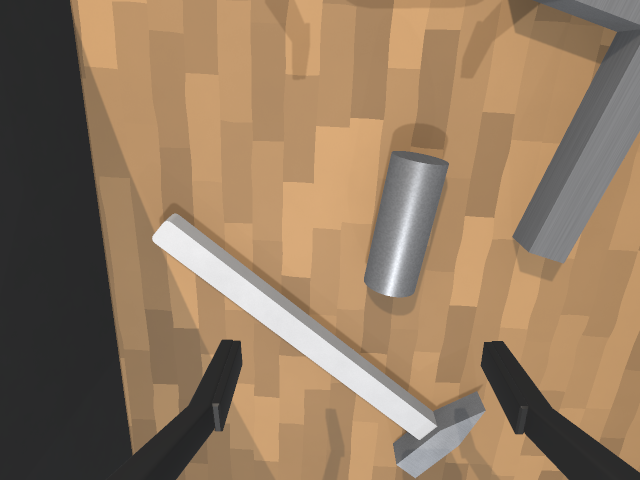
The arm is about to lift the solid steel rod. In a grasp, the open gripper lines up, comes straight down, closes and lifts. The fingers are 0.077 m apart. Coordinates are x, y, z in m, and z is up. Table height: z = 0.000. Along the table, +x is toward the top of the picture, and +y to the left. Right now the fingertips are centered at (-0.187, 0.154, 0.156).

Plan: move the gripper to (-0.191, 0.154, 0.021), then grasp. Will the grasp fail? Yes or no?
Yes

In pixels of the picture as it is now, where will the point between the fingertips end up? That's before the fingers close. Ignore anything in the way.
(345, 225)

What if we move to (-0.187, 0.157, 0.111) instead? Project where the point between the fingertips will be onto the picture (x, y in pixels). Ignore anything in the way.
(345, 287)

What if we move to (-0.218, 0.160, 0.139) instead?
(337, 392)

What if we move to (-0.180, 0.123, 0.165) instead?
(467, 350)
